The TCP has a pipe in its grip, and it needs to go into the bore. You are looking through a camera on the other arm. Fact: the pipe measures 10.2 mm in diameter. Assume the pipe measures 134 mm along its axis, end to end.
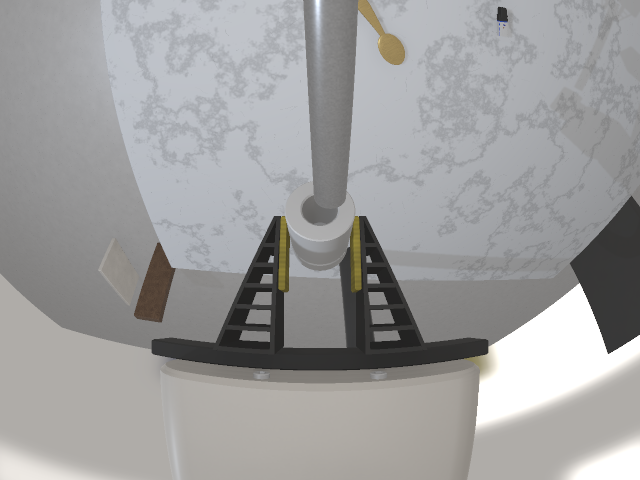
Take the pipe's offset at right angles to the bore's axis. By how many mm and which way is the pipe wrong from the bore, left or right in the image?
3.1 mm right
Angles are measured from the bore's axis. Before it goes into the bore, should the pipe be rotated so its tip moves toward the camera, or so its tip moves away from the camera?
It should be rotated so its tip moves away from the camera.
